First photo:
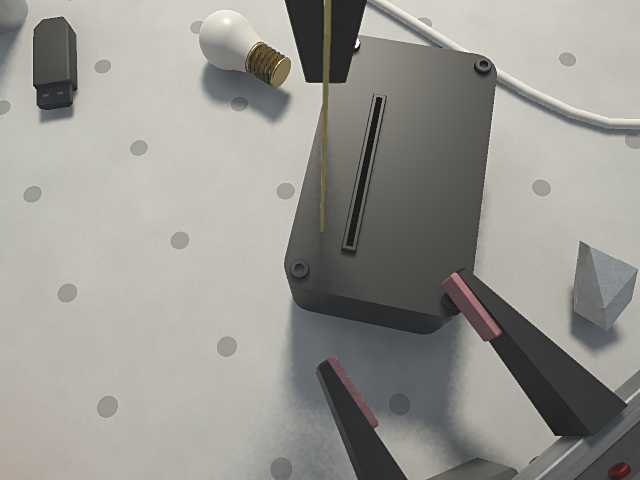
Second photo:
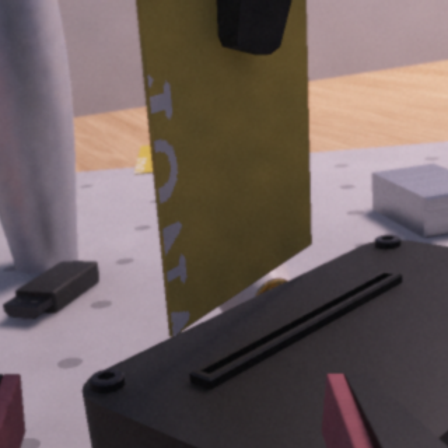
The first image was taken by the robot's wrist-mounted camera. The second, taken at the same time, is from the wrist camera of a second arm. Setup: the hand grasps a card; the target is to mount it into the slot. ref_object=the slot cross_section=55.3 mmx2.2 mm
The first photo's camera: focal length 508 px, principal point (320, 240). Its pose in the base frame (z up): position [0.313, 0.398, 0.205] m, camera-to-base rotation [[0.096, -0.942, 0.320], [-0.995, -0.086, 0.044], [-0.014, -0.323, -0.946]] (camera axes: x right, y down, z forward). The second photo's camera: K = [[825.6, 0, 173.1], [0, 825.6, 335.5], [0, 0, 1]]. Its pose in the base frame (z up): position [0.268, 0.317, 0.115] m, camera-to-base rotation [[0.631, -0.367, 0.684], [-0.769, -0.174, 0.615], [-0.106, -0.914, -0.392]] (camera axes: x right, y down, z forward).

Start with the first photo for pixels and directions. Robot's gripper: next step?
Roll the card 11 deg clockwise, as seen from its top. Shift the card 14.1 mm right and 2.3 mm to the near side. Then slide it straight in.
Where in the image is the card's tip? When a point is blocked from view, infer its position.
(322, 153)
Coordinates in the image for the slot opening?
(365, 167)
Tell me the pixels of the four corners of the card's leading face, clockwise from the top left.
(322, 86), (325, 86), (323, 227), (320, 227)
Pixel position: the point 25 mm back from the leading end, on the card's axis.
(324, 110)
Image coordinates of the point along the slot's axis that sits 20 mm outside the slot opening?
(370, 136)
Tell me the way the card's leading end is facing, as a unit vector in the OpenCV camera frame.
[-0.01, 0.32, 0.95]
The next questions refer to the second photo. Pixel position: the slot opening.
(306, 317)
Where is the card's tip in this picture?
(249, 285)
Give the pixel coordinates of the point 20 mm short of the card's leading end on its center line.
(243, 185)
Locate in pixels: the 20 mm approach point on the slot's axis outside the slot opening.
(301, 213)
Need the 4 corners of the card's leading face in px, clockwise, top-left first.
(173, 334), (305, 246), (309, 247), (177, 335)
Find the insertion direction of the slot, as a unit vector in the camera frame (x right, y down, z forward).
[0.11, 0.91, 0.39]
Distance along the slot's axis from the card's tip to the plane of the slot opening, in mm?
3.6 mm
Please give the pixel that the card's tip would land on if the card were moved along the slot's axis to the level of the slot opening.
(250, 302)
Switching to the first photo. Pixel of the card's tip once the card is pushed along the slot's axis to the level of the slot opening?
(323, 159)
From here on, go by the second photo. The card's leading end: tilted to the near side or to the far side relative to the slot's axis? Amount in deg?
0 deg
